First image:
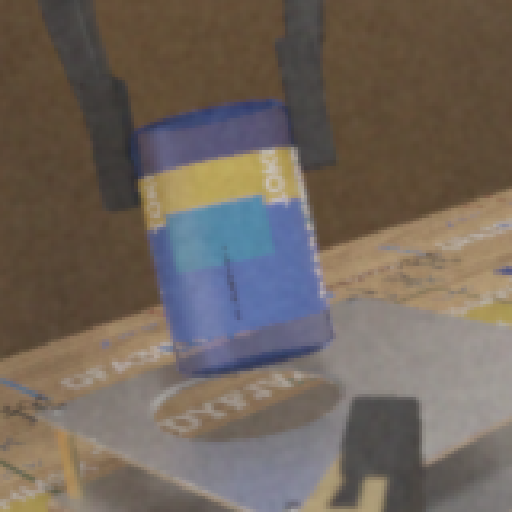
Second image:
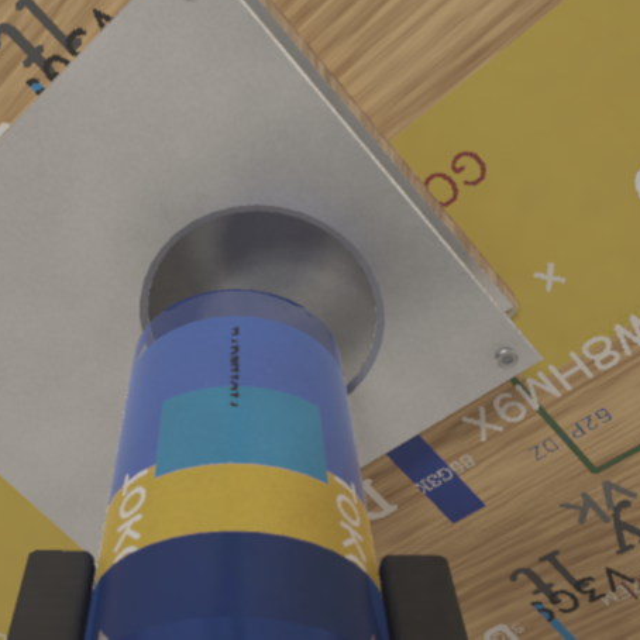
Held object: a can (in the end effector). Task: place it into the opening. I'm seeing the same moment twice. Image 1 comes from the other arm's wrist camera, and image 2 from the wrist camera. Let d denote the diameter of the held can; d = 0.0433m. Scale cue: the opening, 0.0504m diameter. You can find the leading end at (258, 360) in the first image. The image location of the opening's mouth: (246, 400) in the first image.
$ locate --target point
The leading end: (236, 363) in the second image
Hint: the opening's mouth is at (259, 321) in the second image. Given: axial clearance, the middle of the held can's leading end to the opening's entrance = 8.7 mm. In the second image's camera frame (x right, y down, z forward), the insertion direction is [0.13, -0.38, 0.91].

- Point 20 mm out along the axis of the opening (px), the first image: (236, 328)
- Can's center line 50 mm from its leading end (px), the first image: (219, 177)
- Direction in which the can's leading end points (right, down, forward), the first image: [0.20, 0.98, 0.07]
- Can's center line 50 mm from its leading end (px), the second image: (236, 594)
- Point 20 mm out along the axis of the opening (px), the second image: (250, 369)
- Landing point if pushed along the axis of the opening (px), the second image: (240, 343)
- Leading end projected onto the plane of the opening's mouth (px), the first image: (262, 391)
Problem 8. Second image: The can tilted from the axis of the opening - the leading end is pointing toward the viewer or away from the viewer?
Toward
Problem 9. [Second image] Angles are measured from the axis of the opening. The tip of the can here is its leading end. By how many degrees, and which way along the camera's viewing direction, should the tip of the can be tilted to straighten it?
12° away from the camera
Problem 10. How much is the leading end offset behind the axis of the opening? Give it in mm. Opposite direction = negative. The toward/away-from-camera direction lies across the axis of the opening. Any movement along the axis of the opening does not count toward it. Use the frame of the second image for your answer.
6.3
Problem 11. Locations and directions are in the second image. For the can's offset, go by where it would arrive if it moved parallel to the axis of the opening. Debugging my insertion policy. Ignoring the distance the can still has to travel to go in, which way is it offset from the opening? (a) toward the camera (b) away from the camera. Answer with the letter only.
b
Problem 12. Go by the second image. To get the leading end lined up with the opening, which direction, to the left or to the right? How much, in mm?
Right, 3.1 mm
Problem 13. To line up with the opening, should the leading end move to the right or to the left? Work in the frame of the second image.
Right
